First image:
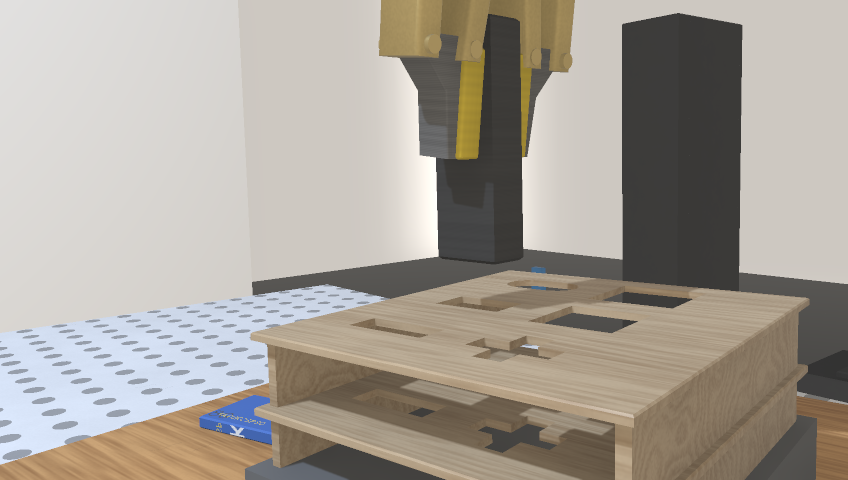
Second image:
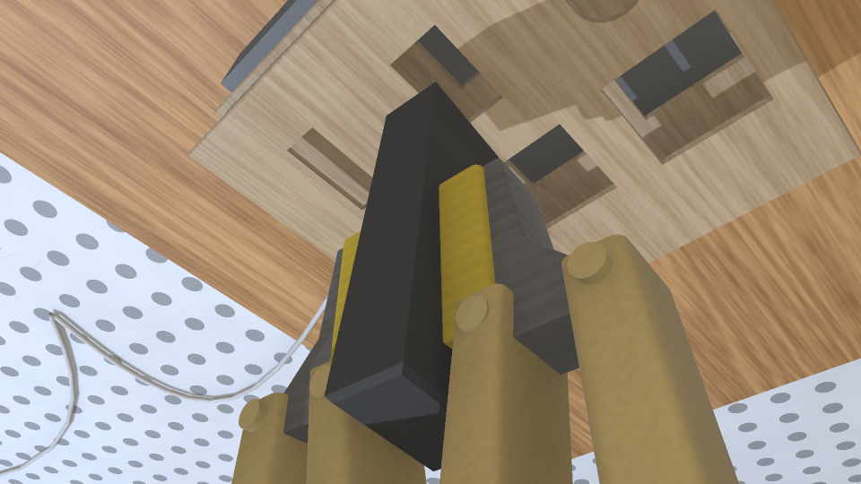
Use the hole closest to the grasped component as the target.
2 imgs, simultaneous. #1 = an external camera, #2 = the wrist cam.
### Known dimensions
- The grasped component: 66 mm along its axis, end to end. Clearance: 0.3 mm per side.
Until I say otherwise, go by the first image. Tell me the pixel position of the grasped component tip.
(480, 259)

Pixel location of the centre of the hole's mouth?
(478, 303)

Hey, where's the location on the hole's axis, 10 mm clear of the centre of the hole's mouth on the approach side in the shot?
(477, 269)

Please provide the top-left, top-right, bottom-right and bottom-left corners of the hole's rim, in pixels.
(435, 303), (462, 296), (522, 303), (496, 311)

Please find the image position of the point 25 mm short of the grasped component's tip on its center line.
(478, 170)

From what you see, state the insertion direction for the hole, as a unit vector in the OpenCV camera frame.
[0.03, 1.00, 0.09]

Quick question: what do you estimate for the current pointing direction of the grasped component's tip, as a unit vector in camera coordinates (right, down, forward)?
[0.03, 1.00, 0.09]

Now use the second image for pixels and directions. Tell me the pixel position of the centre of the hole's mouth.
(447, 81)

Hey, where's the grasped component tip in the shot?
(443, 134)

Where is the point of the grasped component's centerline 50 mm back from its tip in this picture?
(427, 328)

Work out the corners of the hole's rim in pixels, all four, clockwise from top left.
(389, 65), (434, 24), (503, 97), (458, 131)

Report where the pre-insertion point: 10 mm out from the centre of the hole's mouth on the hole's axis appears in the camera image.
(445, 105)

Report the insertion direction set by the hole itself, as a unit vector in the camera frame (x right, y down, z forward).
[0.06, -0.67, 0.74]

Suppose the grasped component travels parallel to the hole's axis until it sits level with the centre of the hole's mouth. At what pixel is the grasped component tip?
(446, 100)

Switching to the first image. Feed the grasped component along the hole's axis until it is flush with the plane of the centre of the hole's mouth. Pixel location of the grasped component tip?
(481, 306)

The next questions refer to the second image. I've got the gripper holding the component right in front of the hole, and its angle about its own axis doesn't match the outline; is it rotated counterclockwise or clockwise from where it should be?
It's rotated 5° clockwise from where it should be.

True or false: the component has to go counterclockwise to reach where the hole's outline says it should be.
True.

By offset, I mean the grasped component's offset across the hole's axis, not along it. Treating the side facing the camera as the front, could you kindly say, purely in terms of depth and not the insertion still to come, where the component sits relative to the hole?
Behind it

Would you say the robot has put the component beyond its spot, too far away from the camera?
Yes

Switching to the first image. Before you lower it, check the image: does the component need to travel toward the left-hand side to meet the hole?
Yes

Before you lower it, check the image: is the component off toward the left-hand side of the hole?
No
